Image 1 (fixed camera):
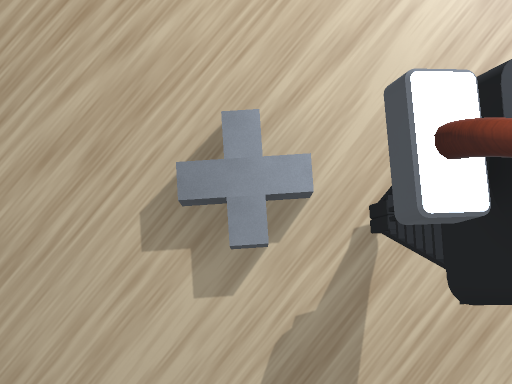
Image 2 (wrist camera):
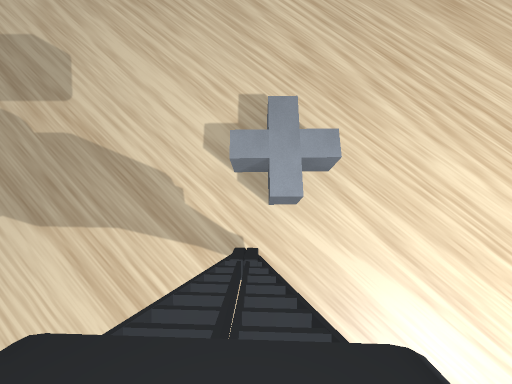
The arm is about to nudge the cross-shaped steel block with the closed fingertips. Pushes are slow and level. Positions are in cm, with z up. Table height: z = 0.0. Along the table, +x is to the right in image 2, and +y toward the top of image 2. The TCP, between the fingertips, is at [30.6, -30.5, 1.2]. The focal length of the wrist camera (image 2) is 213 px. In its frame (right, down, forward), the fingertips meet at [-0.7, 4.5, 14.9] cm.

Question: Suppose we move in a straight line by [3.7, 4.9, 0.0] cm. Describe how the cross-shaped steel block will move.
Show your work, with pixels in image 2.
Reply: The push goes from [246, 256] to [295, 189].
In image 2, it goes mostly up.
The center of mass is at [282, 151].
The push's line passes right of the center of mass.
Pushing up, right of the center of mass, turns it counterclockwise.
Answer: It slides, and turns counterclockwise by about 10° (seen from above).

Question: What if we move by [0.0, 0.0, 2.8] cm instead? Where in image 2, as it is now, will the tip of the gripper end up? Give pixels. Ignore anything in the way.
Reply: [242, 258]

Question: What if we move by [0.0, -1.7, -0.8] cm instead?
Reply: [246, 279]
